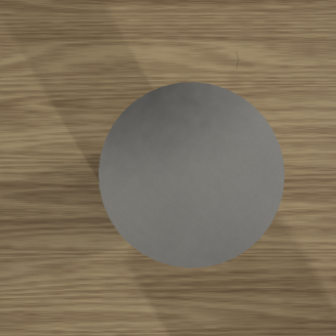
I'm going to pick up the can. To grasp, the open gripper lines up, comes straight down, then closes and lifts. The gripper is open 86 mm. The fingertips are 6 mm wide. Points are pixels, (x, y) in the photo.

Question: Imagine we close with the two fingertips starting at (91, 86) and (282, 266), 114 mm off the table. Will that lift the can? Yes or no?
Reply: Yes
